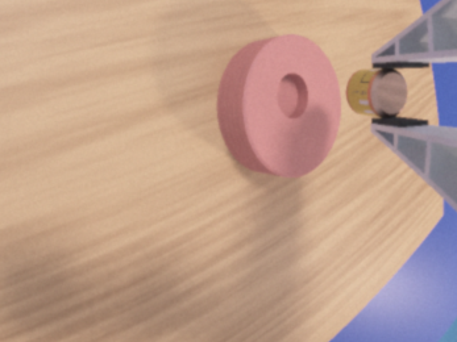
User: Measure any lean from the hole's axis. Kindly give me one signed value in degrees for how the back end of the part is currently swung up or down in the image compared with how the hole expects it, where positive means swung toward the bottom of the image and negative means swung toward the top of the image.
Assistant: +3°
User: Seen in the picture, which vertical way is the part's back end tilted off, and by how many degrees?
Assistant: Down, 3°
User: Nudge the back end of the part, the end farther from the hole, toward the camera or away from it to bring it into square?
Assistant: Away from it
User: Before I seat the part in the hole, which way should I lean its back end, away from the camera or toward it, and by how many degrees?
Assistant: Away from the camera, by 20 degrees.
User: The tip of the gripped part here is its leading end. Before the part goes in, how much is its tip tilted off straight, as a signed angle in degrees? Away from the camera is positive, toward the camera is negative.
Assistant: +20°
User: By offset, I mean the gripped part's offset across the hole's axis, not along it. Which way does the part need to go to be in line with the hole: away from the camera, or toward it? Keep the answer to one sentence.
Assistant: It needs to go toward the camera.
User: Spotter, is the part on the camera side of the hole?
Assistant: No
